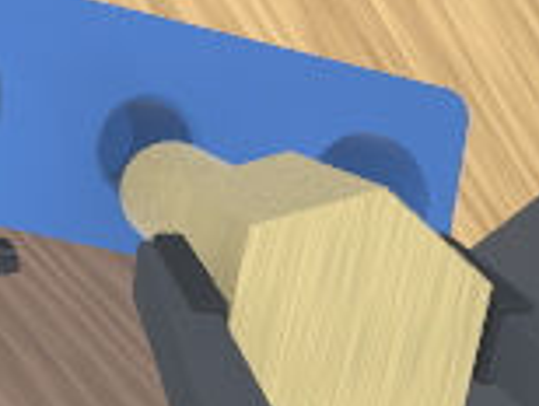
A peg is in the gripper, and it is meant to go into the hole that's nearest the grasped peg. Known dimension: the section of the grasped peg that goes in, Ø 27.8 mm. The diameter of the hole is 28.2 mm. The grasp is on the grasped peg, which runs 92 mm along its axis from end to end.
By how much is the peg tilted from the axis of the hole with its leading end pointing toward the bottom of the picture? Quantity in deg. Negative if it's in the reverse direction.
-6

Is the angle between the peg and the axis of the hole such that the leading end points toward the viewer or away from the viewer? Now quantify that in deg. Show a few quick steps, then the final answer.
Leading end at (172, 193)
50 mm back along its center line: (248, 247)
If it were straight, that would be at (294, 235)
The difference has a component of 38.3 px toward the viewer
At about 4.46 px/mm, that's 38.3 / 4.46 = 8.6 mm
Its rear end leans asin(8.6 / 50) = 10° that way, so its leading end points away from the viewer
Answer: away, 10°

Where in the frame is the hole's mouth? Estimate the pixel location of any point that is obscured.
(150, 150)

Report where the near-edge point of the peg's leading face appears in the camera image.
(122, 177)

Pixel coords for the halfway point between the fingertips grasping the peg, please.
(293, 269)

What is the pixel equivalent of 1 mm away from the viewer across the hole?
3.4

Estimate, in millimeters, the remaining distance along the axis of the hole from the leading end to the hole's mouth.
12.0 mm

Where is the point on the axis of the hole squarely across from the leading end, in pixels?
(171, 155)

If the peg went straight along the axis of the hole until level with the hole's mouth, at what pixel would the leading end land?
(150, 185)
